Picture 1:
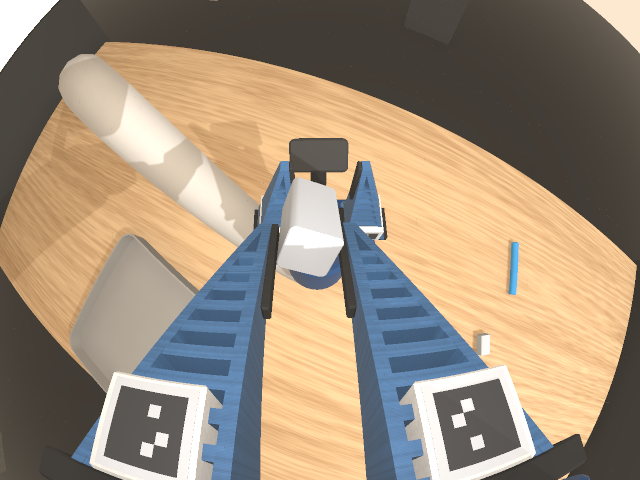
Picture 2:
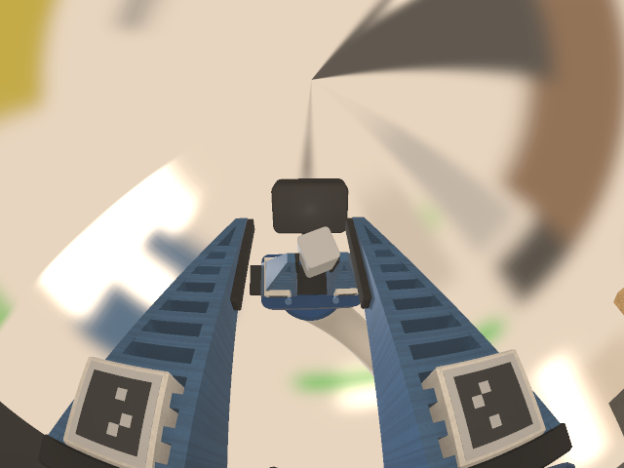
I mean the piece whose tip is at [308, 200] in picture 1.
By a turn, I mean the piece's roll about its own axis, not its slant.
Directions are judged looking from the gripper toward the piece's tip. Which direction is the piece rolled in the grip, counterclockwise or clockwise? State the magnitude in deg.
Clockwise, 20 degrees
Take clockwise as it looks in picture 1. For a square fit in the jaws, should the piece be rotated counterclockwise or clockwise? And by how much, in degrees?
Counterclockwise, 20 degrees
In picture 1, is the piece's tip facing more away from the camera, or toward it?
Away
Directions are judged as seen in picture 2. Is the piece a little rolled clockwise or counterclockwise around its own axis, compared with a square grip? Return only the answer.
Counterclockwise
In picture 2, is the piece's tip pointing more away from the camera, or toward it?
Toward
